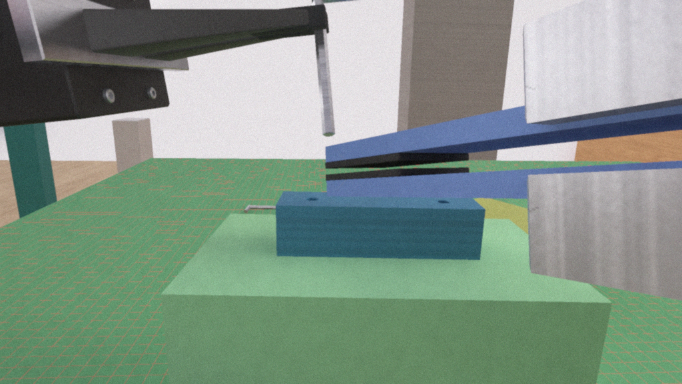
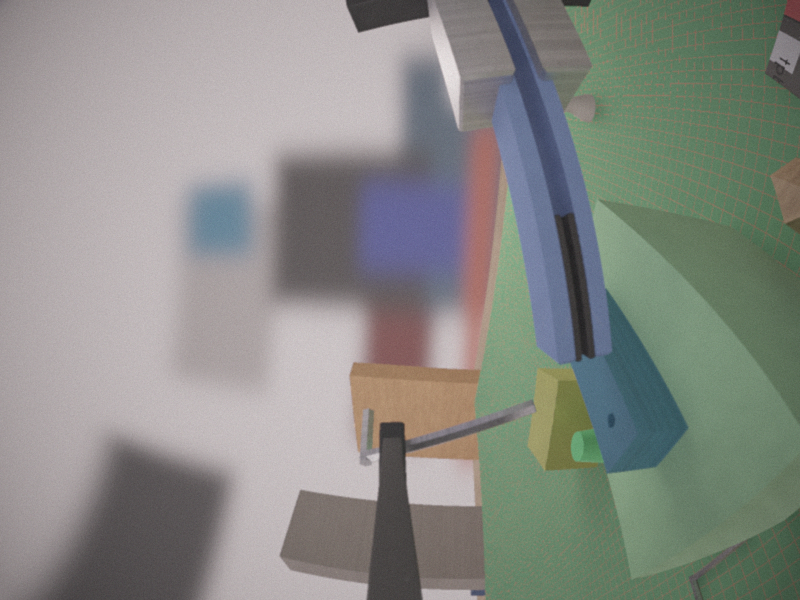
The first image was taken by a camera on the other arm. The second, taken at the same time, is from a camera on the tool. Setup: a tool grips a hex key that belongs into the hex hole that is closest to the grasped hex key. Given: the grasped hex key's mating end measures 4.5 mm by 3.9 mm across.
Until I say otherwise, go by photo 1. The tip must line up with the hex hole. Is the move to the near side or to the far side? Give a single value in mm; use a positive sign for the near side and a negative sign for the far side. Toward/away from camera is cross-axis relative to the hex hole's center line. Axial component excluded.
-0.9
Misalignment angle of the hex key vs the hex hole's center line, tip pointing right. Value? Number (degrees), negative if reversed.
5
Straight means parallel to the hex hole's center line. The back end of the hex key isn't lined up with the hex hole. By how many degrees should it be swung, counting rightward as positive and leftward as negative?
+5°
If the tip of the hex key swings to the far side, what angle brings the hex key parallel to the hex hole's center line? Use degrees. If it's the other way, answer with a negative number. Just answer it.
26
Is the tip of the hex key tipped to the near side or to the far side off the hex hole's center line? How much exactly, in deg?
near side, 26°
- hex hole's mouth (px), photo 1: (312, 199)
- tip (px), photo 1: (328, 135)
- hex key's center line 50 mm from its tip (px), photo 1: (318, 8)
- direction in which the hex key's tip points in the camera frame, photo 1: [0.08, 0.98, -0.19]
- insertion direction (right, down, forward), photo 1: [-0.02, 0.97, 0.25]
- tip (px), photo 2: (534, 405)
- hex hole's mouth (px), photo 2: (610, 420)
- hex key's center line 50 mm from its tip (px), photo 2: (377, 454)
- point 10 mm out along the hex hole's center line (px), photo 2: (581, 422)
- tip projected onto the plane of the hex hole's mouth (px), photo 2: (605, 404)
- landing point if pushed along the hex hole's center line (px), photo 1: (328, 199)
